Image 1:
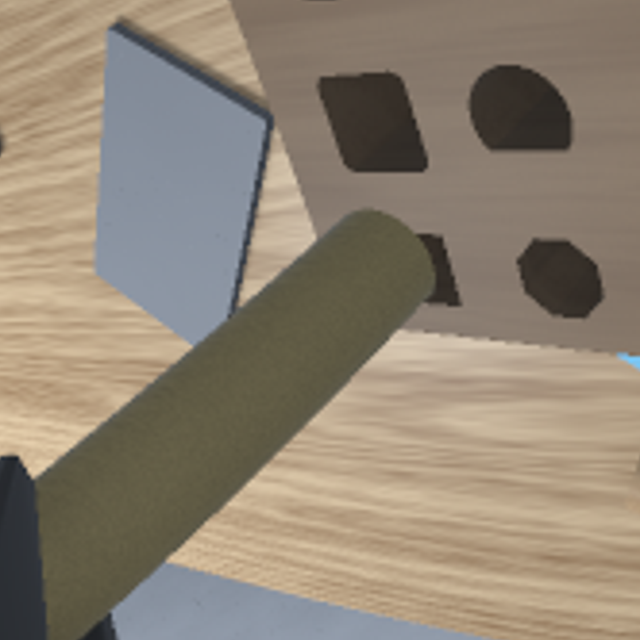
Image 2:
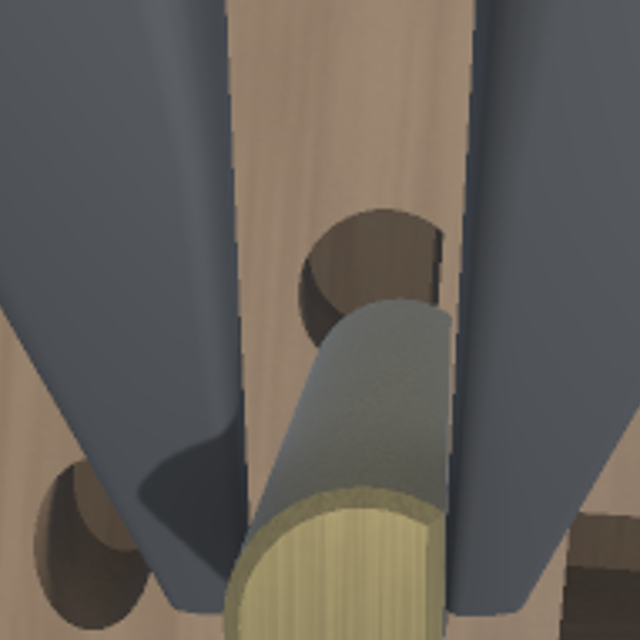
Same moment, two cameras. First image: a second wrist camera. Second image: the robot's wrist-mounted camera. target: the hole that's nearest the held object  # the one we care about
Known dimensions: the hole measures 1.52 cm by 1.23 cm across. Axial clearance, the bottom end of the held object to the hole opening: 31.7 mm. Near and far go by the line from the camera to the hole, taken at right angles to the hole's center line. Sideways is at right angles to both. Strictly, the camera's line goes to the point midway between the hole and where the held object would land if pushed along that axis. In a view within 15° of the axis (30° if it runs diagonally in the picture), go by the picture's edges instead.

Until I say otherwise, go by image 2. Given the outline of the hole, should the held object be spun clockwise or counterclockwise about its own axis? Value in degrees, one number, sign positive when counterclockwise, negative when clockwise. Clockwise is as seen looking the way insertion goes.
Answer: -3.6
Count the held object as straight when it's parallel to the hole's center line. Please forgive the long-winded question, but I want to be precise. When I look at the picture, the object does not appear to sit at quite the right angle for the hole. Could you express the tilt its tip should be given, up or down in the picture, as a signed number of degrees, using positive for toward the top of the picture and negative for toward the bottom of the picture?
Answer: +2.0°
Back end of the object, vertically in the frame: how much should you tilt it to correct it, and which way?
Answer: 2.0°, down
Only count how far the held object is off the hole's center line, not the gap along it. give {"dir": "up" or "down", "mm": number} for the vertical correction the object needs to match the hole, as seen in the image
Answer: {"dir": "up", "mm": 2}
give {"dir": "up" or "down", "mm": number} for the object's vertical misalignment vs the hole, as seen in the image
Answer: {"dir": "down", "mm": 2}
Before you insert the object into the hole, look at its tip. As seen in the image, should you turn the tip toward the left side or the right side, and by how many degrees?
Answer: The left side, 1.6 degrees
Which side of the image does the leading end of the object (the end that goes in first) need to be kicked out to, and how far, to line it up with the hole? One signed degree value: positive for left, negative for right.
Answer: 1.6°
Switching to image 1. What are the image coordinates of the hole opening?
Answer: (520, 118)
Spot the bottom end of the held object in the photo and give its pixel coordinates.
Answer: (386, 258)
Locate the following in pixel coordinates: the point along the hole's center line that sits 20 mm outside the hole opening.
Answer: (445, 195)
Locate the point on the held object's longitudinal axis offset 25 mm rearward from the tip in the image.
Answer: (250, 388)
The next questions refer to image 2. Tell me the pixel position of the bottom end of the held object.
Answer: (399, 386)
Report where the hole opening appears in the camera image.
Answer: (384, 296)
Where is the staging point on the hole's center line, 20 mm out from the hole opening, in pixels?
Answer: (383, 337)
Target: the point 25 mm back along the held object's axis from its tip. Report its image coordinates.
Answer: (389, 451)
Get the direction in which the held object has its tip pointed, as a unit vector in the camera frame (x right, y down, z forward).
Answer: [0.00, -0.23, 0.97]
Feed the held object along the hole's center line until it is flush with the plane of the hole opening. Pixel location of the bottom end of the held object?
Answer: (399, 313)
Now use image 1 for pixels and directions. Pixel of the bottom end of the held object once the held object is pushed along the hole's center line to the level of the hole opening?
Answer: (513, 128)
